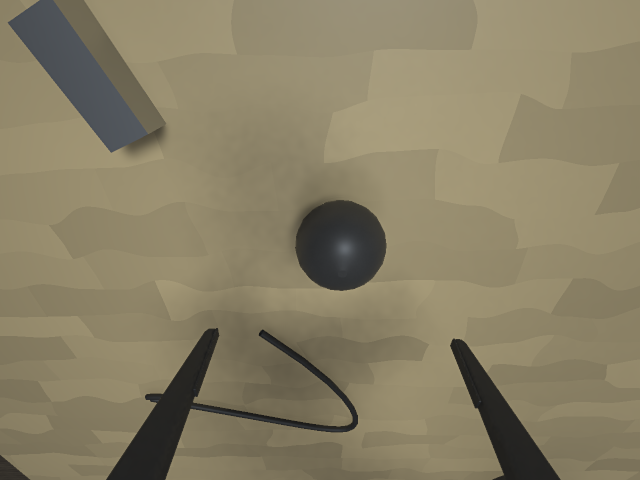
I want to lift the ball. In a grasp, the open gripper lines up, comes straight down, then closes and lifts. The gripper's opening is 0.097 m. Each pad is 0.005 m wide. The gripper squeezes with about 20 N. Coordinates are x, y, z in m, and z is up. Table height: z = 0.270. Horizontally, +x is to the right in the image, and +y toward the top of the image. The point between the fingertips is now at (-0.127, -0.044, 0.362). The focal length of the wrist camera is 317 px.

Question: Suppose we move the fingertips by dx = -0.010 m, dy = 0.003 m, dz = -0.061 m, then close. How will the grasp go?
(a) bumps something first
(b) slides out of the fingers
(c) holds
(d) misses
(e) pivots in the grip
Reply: c
